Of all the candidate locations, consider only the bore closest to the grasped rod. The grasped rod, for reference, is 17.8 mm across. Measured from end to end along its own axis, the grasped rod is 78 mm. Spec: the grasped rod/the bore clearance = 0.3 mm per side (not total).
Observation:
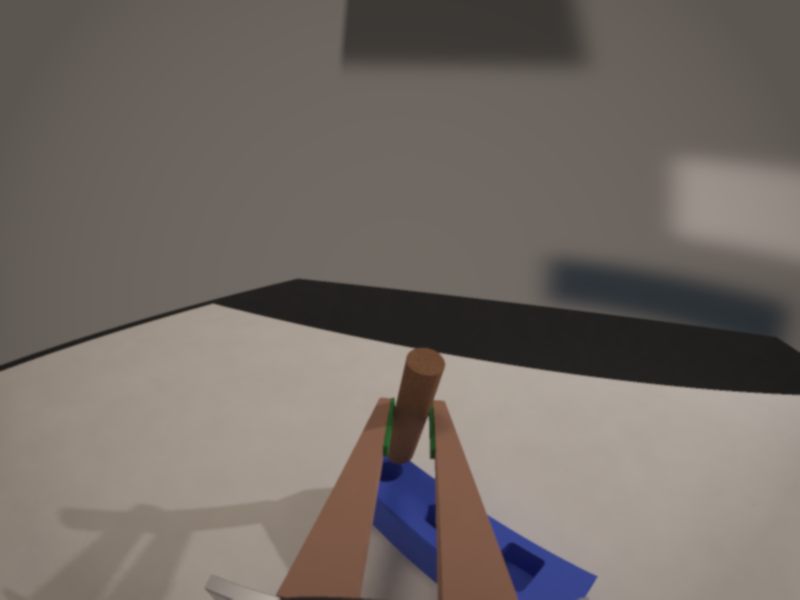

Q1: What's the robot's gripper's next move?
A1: Tilt the grasped rod's back end 8° left and 18° away from the camera, pivoting on its tip. Shift the grasped rod 0.9 cm left and 0.8 cm towards the camera. Then guide it straight in.
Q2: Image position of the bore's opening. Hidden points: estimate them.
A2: (385, 469)
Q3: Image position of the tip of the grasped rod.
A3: (399, 451)
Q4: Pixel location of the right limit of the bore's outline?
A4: (400, 469)
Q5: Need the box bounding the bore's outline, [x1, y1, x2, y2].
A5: [370, 460, 400, 480]
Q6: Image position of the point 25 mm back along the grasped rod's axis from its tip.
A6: (406, 429)
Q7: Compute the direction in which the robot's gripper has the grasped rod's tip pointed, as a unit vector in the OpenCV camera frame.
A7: [-0.15, 0.84, 0.52]
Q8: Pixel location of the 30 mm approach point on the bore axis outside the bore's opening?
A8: (384, 432)
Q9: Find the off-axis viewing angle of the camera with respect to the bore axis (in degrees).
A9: 45
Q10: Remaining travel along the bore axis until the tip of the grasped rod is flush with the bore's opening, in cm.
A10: 0.9 cm
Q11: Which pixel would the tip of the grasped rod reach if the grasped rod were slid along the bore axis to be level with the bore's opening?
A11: (399, 461)
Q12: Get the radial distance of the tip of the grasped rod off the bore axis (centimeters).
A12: 1.2
